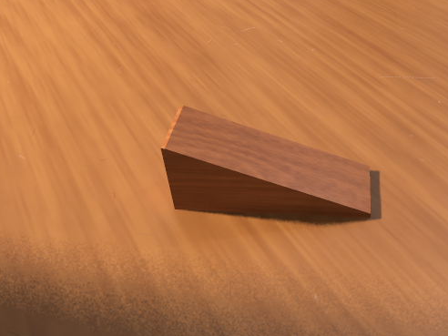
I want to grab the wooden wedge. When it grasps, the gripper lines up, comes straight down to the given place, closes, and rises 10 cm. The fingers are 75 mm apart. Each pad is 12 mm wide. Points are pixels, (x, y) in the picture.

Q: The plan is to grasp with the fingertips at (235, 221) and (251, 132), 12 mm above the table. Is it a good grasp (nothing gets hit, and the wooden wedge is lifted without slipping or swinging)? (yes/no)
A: yes
